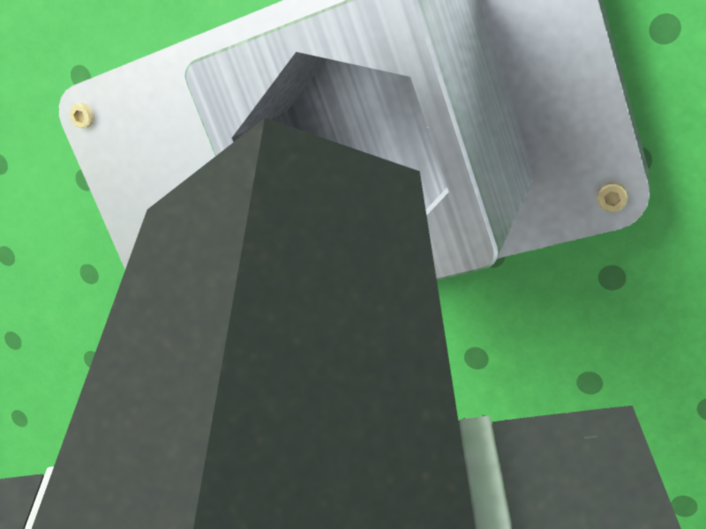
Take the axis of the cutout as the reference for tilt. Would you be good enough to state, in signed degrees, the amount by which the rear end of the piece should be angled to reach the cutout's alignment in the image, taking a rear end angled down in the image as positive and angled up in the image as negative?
-14°
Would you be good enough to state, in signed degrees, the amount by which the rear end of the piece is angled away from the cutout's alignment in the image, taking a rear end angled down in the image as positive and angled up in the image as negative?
+14°
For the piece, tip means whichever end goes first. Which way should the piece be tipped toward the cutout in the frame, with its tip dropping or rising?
dropping
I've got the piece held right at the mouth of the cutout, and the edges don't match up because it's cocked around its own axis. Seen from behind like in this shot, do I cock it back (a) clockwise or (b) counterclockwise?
b
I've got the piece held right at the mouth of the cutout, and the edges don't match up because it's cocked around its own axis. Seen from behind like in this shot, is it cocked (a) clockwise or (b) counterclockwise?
a
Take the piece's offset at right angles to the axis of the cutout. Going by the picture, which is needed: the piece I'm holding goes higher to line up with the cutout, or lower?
higher
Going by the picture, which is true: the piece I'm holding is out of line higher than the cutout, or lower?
lower
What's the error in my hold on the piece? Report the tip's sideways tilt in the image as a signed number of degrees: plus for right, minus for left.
-18°
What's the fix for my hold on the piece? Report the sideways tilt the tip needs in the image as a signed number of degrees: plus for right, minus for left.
18°
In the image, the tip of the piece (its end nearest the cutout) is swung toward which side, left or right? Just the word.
left
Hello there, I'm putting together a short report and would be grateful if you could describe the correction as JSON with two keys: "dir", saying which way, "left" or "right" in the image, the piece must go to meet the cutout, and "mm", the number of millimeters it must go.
{"dir": "left", "mm": 5.2}
